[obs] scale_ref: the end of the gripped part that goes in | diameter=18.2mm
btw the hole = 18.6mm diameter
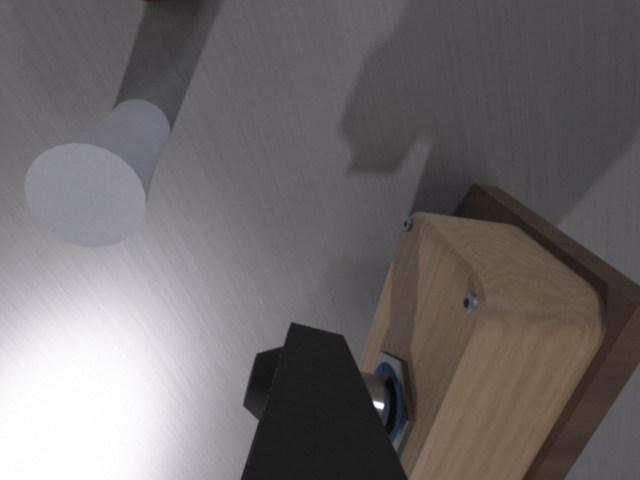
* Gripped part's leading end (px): (381, 409)
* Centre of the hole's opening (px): (384, 403)
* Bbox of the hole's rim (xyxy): [372, 370, 397, 437]
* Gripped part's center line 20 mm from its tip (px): (314, 394)
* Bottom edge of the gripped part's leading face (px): (377, 433)
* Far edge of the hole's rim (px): (372, 402)
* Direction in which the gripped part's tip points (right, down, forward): [0.96, 0.26, 0.12]
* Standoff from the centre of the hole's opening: 2.6 mm
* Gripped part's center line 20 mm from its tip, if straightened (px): (313, 408)
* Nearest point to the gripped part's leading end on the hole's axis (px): (376, 402)
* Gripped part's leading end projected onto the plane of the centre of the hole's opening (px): (390, 410)
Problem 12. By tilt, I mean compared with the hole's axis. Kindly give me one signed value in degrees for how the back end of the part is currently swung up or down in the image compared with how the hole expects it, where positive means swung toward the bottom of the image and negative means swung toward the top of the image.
-10.5°
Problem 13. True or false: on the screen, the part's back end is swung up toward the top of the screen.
True
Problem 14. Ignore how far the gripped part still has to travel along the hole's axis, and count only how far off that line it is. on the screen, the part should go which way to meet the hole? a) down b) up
b
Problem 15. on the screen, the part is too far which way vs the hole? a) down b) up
a
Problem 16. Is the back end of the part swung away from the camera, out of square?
Yes
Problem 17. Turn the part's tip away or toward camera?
away
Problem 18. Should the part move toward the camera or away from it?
away
